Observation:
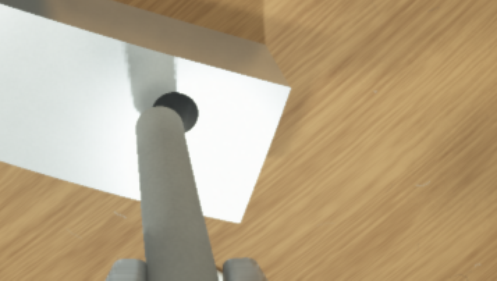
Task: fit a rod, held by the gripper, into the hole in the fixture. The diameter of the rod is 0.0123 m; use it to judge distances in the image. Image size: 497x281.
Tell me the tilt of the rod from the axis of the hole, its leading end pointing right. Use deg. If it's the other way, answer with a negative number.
-3
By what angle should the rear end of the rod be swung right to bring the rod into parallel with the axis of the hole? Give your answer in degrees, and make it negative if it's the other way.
-3
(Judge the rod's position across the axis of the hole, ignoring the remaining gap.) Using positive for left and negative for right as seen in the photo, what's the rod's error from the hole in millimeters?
+4 mm
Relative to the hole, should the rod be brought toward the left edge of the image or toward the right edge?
It should be brought toward the right edge.
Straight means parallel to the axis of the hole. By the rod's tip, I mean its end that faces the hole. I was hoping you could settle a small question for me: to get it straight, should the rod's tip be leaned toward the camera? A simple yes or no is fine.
No
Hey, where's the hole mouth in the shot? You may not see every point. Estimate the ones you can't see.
(175, 114)
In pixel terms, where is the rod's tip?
(158, 125)
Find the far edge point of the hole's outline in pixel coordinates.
(176, 135)
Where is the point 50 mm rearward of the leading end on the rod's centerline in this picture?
(176, 243)
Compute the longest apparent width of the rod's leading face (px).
36 px
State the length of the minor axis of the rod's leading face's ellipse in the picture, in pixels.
31 px
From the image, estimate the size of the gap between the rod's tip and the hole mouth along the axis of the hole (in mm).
7 mm
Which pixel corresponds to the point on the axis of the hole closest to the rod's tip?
(176, 124)
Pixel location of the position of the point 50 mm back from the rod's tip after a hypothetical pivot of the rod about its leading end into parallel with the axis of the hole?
(161, 231)
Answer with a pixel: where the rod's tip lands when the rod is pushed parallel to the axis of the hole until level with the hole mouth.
(158, 114)
